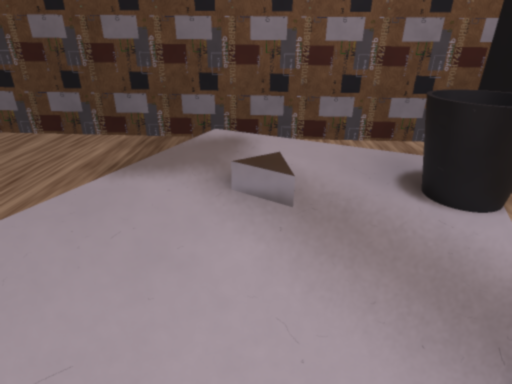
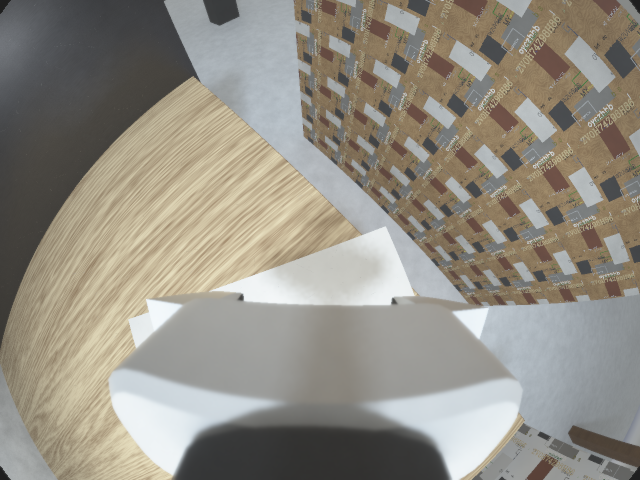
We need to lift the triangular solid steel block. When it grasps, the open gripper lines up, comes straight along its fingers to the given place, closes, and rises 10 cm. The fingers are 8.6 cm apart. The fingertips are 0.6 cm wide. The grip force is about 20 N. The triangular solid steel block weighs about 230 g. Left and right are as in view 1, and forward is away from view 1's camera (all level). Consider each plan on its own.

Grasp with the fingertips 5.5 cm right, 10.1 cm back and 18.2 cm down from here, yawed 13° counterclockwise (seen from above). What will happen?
A finger hits the triangular solid steel block on the way in.

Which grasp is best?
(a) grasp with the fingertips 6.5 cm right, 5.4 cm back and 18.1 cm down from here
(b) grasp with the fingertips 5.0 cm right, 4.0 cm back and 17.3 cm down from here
(a)

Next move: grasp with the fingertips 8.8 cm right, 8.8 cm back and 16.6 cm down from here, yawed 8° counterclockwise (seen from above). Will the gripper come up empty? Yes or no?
Yes
